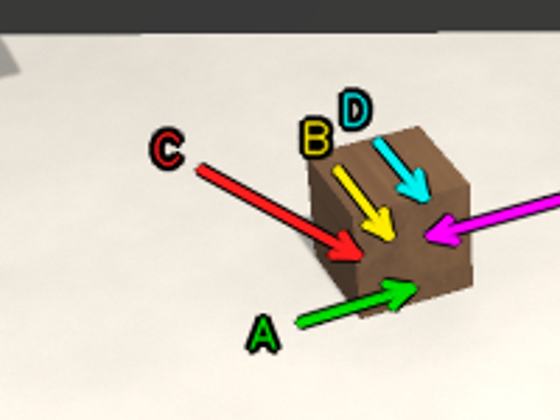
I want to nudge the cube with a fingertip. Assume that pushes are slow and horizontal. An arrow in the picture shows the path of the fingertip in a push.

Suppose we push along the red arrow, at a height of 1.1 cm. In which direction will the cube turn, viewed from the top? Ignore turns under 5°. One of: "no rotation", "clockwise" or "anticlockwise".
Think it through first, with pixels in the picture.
The push goes from [201, 169] to [357, 255].
In the picture, it goes mostly right.
The center of mass is at [390, 221]. Projected to the push's height, it's at [391, 237].
The push's line passes below the center of mass.
Pushing right, below the center of mass, turns it counterclockwise.
Answer: anticlockwise
